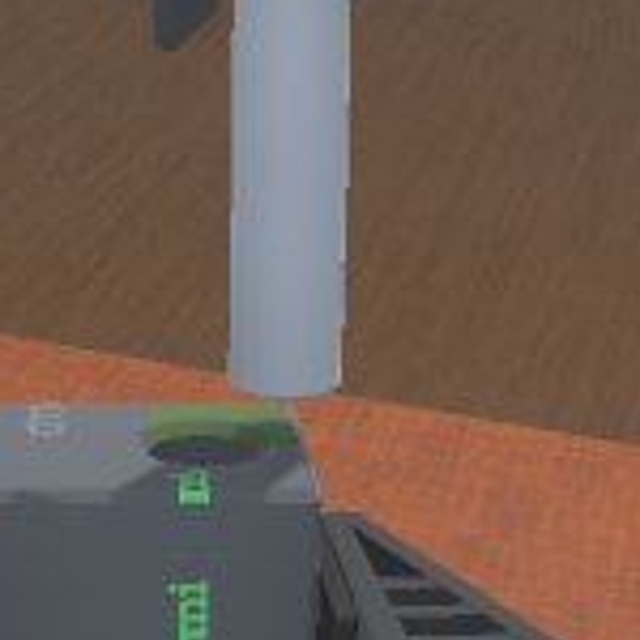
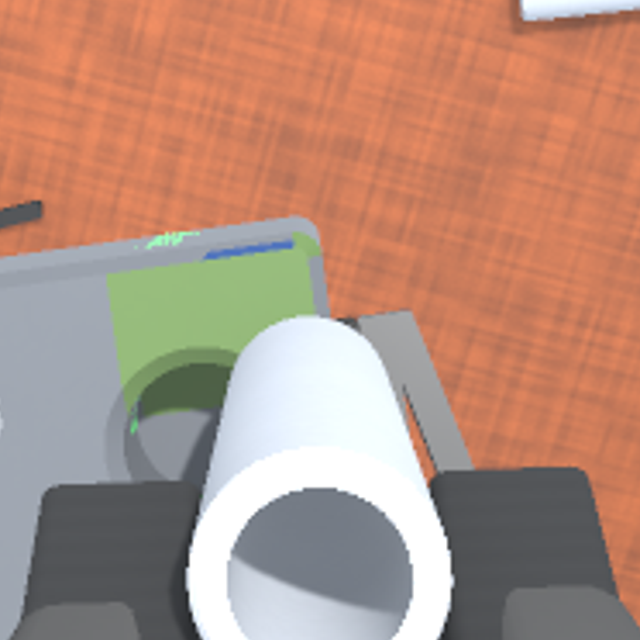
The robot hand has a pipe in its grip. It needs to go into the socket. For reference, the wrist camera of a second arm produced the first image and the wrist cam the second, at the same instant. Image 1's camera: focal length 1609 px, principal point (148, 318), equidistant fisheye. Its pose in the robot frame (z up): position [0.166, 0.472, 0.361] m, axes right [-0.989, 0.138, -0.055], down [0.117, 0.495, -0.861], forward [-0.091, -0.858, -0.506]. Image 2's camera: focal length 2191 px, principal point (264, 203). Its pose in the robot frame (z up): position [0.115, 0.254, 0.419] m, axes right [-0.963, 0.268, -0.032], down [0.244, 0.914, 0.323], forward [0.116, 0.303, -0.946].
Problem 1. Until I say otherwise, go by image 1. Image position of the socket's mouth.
(204, 441)
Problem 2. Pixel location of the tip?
(284, 380)
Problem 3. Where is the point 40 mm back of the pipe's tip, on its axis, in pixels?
(291, 25)
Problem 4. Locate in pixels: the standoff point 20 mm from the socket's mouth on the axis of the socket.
(206, 267)
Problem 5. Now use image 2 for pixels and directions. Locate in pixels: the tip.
(309, 397)
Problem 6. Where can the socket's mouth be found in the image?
(203, 446)
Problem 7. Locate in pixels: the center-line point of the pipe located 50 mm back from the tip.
(316, 516)
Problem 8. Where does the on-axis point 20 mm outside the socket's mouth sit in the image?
(191, 488)
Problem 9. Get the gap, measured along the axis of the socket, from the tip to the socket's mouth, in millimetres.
6.1 mm
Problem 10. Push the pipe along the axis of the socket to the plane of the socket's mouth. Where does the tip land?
(308, 387)
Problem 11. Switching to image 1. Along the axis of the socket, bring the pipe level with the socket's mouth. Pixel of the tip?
(283, 431)
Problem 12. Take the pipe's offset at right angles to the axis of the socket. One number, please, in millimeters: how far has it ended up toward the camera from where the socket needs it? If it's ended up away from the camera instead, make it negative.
-4.1 mm
